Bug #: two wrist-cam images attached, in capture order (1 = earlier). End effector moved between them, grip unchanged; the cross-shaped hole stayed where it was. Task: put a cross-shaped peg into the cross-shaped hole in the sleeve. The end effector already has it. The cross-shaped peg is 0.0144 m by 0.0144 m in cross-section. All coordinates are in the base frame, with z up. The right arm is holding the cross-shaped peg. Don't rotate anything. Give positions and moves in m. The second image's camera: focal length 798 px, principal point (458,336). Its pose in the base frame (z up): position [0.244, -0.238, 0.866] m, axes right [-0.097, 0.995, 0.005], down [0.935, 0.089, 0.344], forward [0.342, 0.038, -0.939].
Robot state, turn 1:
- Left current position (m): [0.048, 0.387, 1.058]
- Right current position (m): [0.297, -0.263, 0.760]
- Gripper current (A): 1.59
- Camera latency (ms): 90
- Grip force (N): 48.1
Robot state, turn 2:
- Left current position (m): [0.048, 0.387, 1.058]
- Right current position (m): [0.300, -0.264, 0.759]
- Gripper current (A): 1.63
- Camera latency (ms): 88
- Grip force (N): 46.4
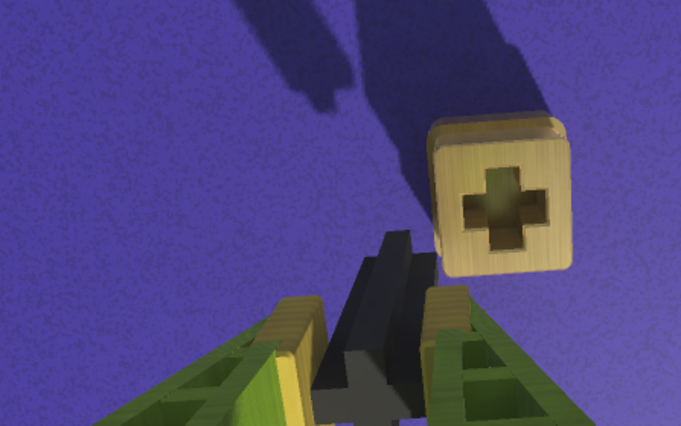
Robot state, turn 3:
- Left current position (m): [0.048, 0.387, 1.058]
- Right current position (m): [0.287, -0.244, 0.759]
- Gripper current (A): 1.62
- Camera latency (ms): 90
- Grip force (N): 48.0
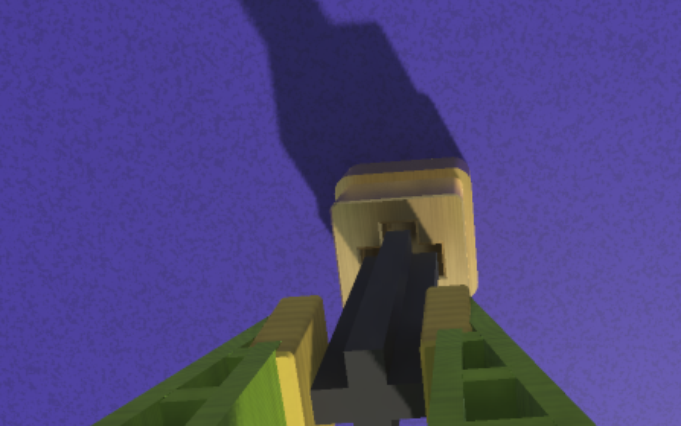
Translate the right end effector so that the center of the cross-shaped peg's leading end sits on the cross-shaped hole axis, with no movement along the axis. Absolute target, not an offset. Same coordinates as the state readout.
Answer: [0.287, -0.244, 0.759]
